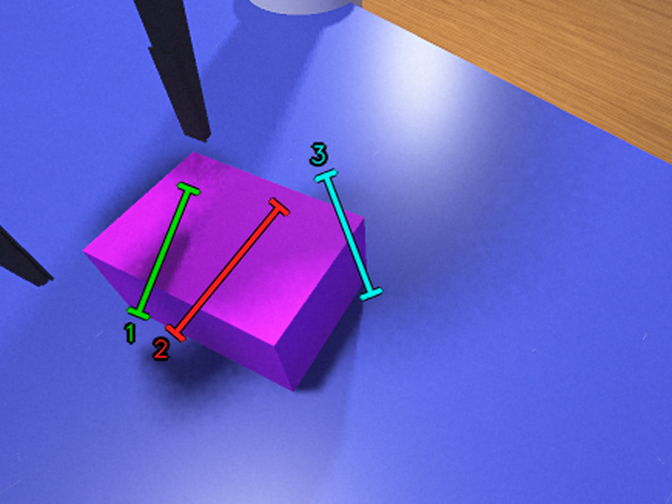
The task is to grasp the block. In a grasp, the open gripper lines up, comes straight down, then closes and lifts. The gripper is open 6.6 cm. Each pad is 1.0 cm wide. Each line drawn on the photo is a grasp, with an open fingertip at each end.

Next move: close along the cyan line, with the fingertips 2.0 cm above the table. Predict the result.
It slips out as the fingers close.
